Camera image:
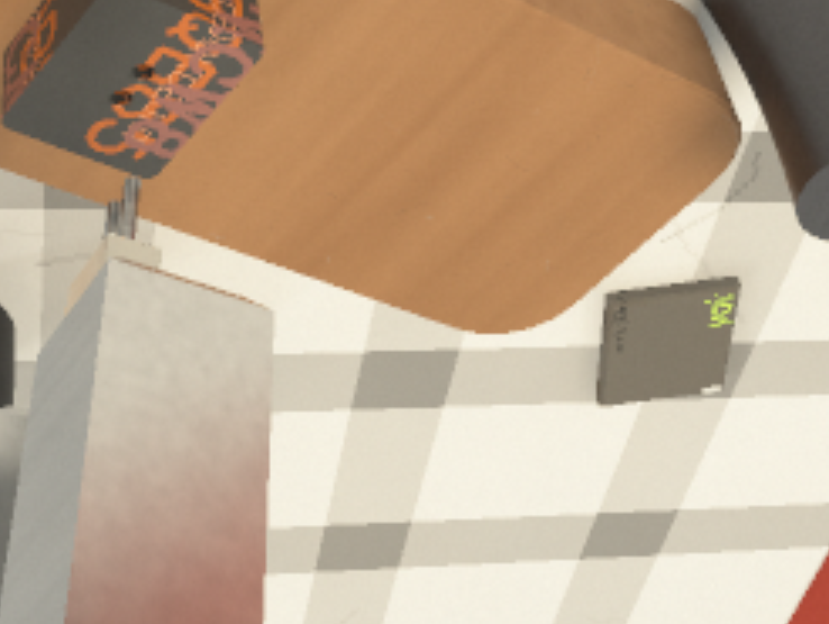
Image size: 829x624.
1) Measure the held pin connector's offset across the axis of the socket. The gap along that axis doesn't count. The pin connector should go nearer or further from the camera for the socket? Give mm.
Nearer, 3.5 mm.
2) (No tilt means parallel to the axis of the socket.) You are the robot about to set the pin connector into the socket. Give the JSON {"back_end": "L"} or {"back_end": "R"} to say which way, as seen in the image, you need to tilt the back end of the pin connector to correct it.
{"back_end": "R"}
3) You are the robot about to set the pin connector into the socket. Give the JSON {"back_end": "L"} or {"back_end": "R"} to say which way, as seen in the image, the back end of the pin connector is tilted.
{"back_end": "L"}
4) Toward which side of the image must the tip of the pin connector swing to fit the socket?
Left
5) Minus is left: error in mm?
-1.1 mm
